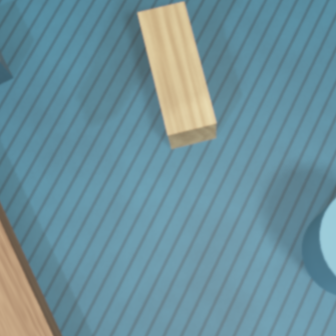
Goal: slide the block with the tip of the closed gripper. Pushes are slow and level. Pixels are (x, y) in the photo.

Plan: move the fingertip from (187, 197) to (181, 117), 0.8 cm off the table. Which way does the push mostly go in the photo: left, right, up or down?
up

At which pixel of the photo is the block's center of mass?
(177, 76)

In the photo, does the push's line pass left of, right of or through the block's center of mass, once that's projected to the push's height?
Through it

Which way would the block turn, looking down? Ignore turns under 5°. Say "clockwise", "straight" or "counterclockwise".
straight
